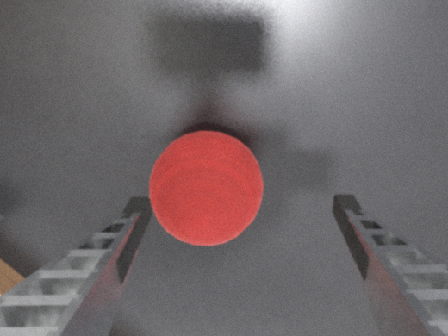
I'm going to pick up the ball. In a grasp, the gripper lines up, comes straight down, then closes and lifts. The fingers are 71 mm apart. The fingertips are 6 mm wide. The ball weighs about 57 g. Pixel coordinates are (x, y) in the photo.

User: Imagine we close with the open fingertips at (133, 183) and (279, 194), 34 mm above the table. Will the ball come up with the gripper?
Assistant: Yes
